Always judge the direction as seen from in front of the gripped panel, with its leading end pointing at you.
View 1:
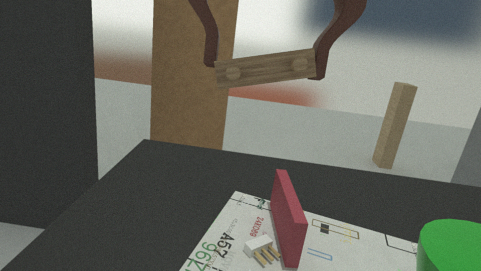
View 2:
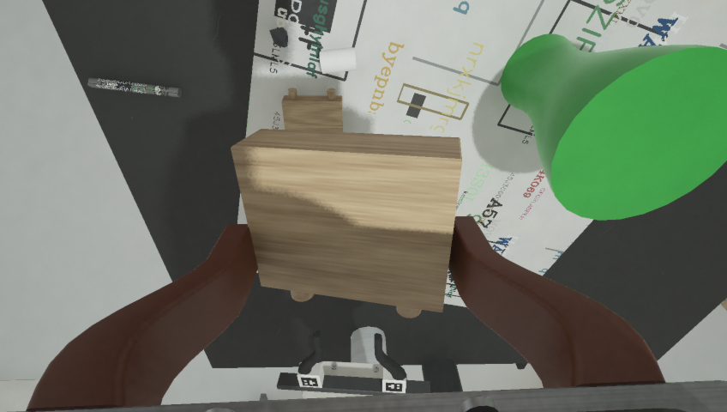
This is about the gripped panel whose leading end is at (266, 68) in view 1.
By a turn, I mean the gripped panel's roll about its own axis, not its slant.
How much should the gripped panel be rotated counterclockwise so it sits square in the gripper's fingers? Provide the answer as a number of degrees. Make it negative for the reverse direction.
-14

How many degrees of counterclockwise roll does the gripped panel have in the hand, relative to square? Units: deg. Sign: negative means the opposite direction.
14
